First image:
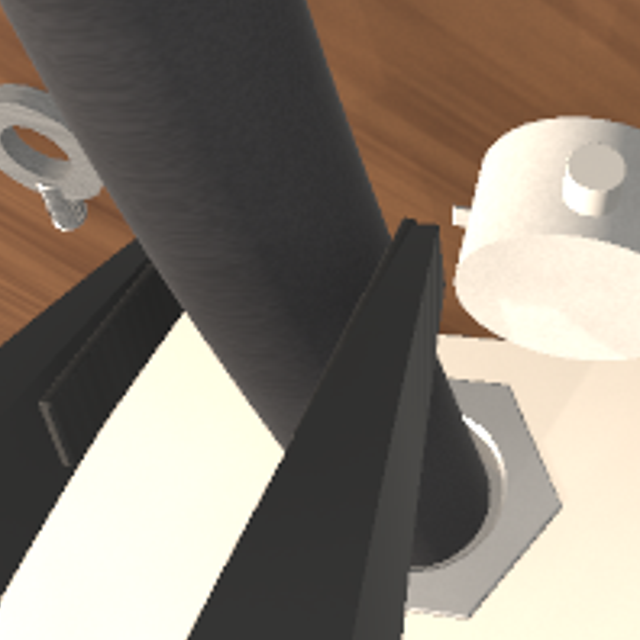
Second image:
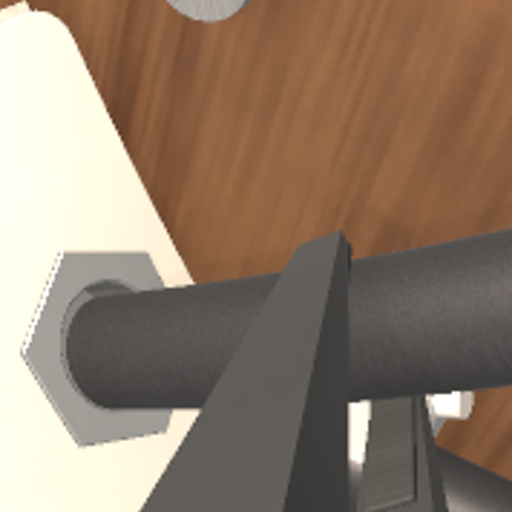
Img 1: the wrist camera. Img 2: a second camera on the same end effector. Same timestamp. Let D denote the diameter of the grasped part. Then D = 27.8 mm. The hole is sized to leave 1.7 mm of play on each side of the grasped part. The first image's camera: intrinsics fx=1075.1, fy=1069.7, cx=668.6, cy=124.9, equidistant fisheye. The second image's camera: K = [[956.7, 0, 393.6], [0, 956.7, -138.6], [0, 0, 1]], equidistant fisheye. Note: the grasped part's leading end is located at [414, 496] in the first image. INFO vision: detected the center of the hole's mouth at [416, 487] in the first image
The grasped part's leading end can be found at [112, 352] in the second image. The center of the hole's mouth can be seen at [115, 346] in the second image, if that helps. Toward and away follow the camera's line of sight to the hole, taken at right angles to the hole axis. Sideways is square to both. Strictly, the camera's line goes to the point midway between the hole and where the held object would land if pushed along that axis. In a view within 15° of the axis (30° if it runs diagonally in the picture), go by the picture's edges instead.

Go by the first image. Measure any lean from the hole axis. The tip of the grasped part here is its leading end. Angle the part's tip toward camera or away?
away

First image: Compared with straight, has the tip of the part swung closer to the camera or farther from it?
closer

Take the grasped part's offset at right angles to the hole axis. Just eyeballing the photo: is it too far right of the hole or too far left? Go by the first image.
It's too far left.

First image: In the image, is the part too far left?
Yes

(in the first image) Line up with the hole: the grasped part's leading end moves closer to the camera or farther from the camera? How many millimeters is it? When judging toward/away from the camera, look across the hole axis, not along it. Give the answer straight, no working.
Farther, 2 mm
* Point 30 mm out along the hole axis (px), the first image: [376, 417]
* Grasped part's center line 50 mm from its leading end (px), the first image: [334, 356]
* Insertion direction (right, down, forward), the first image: [0.01, 0.65, 0.76]
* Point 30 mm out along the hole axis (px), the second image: [204, 345]
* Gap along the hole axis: 1 mm
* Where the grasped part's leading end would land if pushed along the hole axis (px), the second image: [110, 352]
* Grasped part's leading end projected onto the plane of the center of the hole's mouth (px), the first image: [415, 498]

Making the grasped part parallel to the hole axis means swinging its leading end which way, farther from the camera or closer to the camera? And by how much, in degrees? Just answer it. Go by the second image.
Farther, 1°
